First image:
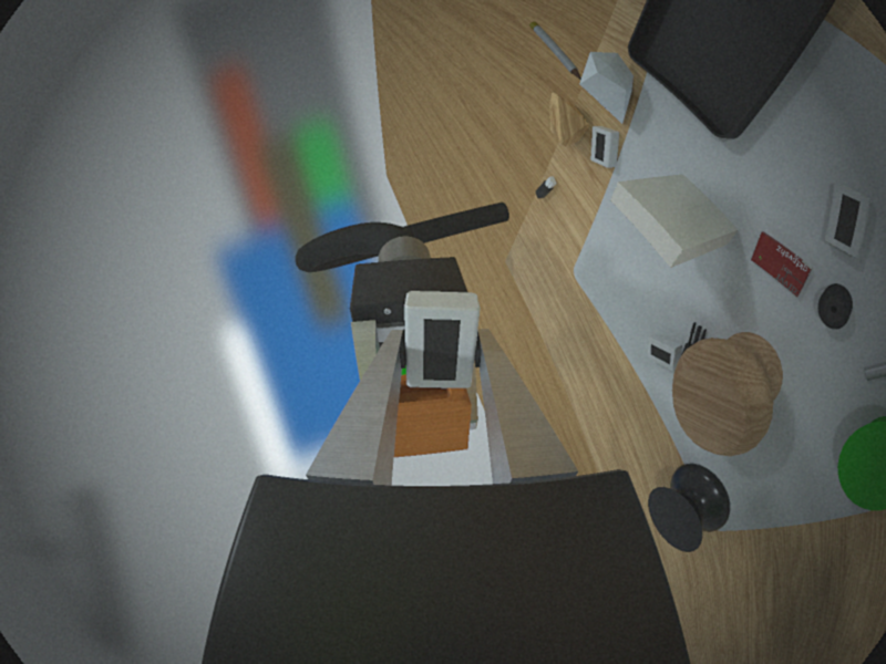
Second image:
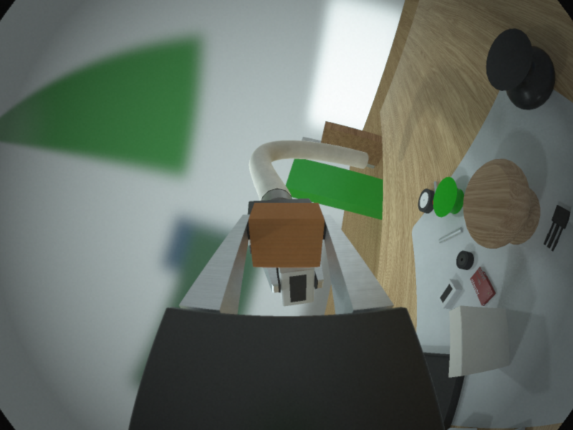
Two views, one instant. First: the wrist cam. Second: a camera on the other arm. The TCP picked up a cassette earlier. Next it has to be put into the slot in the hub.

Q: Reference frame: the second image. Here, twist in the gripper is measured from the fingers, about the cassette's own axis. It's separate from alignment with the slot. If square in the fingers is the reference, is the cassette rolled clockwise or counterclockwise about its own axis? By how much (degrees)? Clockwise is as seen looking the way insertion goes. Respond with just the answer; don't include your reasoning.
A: 0.0°
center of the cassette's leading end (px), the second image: [296, 265]
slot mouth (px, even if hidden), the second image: [285, 257]
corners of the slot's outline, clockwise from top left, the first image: [389, 381], [446, 375], [451, 396], [390, 402]
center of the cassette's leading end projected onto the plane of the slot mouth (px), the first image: [439, 399]
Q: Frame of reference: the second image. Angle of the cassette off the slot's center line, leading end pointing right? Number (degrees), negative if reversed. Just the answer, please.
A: -2.7
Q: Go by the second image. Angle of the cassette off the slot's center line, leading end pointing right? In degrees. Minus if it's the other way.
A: -2.7
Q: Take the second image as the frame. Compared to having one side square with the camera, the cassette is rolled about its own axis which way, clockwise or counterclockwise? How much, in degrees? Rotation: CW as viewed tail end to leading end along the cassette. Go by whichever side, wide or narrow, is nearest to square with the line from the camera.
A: 8.8° clockwise
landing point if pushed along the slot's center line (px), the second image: [296, 250]
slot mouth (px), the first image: [419, 388]
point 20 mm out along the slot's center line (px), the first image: [417, 359]
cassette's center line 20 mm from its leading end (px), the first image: [440, 343]
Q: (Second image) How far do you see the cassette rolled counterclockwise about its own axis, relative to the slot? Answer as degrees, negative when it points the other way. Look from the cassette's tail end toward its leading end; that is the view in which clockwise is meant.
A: -7.6
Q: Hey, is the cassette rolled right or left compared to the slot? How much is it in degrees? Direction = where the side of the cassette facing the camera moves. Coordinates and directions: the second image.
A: 7.6° right
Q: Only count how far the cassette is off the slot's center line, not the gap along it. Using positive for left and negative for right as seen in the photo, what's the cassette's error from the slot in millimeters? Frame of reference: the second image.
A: -9 mm
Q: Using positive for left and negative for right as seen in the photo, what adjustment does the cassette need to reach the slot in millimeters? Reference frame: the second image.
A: +9 mm
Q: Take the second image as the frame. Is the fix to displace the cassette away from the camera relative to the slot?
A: No
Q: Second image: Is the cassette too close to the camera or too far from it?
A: Too far
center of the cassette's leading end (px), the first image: [439, 377]
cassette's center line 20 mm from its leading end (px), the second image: [296, 282]
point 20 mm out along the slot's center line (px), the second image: [285, 277]
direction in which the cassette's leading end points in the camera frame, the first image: [-0.04, 0.84, 0.54]
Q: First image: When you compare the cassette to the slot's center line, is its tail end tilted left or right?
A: right
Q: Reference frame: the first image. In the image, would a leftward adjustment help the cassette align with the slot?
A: Yes
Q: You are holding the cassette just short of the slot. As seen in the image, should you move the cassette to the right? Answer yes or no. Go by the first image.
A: No
